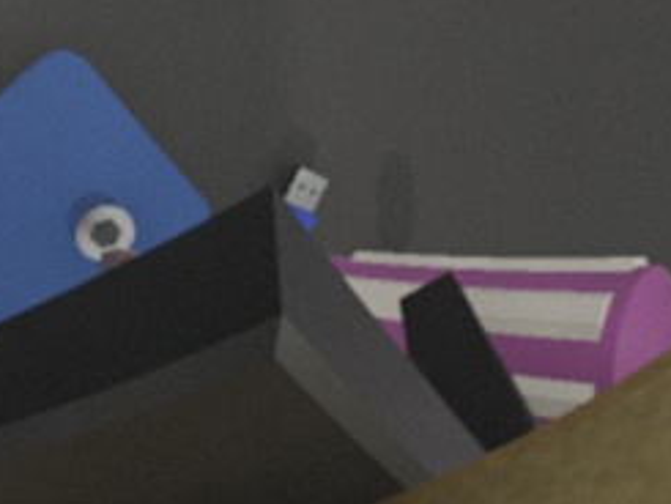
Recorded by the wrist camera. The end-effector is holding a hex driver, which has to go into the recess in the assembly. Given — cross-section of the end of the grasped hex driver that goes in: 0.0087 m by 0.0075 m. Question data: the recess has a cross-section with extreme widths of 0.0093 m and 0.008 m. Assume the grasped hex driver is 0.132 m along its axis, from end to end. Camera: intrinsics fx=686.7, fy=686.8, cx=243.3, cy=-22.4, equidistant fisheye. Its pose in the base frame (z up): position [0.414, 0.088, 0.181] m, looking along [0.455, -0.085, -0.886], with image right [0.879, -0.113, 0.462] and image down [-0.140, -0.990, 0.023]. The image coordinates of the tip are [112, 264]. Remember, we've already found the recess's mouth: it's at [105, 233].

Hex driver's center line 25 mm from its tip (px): [159, 277]
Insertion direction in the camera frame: [-0.46, -0.02, 0.89]
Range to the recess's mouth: 18.6 cm
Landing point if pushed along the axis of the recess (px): [96, 242]
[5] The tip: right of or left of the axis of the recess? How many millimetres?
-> 3 mm left
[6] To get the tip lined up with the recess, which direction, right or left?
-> Right
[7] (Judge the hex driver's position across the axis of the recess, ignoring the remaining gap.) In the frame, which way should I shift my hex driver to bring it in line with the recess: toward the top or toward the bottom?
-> top
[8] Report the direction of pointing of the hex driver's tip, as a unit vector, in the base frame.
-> [-0.17, -0.25, -0.95]
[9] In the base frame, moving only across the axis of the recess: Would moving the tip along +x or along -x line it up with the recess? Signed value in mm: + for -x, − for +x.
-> -3
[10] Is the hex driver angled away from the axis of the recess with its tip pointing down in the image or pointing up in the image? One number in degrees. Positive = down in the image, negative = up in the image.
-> 15
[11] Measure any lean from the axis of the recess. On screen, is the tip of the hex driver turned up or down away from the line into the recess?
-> down
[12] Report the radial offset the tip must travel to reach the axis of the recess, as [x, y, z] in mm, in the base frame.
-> [3.0, 1.8, 0.0]
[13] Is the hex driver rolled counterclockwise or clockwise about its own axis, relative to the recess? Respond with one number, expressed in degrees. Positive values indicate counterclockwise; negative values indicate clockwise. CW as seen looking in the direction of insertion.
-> -3
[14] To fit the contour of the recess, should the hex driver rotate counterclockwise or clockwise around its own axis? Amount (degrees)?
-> 3° counterclockwise
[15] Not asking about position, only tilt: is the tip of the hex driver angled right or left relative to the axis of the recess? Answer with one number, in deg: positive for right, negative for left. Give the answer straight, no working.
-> -8
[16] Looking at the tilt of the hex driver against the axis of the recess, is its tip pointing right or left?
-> Left
